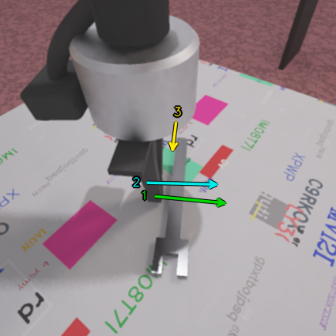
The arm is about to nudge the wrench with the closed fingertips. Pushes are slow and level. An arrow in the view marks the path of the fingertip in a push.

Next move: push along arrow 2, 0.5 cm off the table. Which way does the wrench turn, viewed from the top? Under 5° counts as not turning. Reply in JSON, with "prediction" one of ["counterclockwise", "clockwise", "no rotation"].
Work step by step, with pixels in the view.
The push goes from (147, 182) to (216, 184).
In the view, it goes mostly right.
The center of mass is at (176, 200).
The push's line passes above the center of mass.
Pushing right, above the center of mass, turns it clockwise.
Answer: {"prediction": "clockwise"}
